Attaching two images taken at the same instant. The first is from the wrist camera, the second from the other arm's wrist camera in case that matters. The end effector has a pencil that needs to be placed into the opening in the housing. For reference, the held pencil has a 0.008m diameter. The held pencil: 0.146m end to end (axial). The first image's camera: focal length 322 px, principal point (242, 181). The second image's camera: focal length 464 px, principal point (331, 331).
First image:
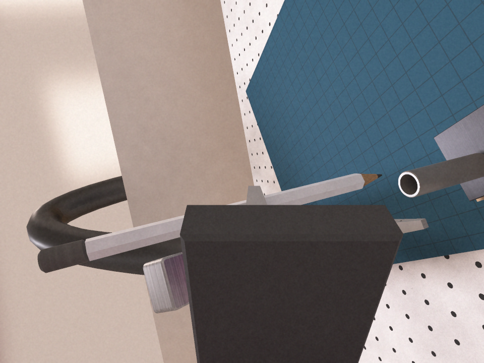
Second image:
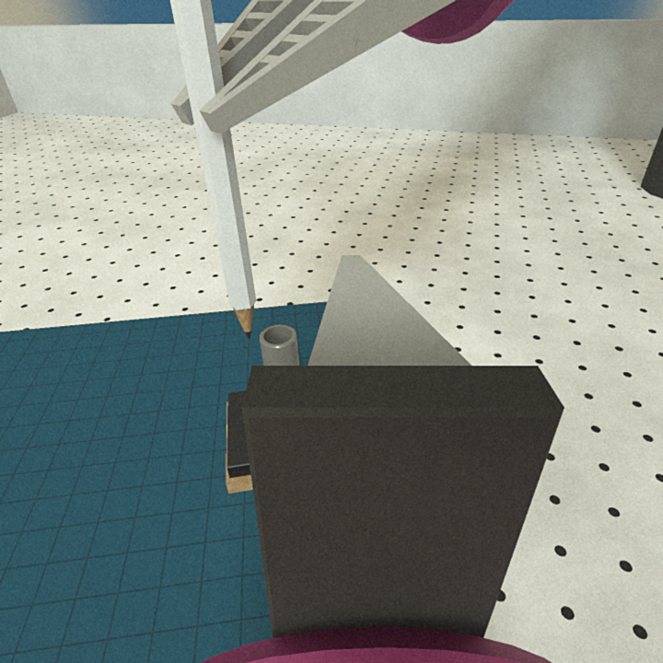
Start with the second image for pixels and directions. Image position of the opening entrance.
(278, 335)

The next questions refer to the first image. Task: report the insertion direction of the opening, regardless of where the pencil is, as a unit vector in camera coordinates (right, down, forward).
[0.92, -0.21, 0.33]

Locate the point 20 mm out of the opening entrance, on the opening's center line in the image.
(374, 194)

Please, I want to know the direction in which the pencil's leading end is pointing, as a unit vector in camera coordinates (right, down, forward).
[0.92, -0.21, 0.33]

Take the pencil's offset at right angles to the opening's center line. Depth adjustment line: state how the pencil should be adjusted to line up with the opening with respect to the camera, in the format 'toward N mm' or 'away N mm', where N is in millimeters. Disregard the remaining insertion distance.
toward 9 mm

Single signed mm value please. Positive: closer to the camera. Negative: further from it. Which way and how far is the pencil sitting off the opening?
-9

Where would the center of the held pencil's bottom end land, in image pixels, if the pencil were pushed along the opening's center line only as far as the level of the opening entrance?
(390, 172)

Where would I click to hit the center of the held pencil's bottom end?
(381, 175)

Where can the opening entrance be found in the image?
(408, 184)

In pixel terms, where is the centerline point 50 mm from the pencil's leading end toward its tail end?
(291, 198)

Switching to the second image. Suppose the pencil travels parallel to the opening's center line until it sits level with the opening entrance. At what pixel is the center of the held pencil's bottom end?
(251, 351)

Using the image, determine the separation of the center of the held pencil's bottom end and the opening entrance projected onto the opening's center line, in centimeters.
0.5 cm

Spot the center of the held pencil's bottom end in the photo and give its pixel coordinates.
(249, 338)

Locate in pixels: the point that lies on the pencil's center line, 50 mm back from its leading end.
(222, 182)

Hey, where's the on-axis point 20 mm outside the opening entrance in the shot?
(271, 284)

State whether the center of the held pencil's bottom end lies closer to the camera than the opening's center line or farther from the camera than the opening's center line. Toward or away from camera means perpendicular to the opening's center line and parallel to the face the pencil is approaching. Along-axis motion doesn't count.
closer

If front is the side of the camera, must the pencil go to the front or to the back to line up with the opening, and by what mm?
To the back, 6 mm.
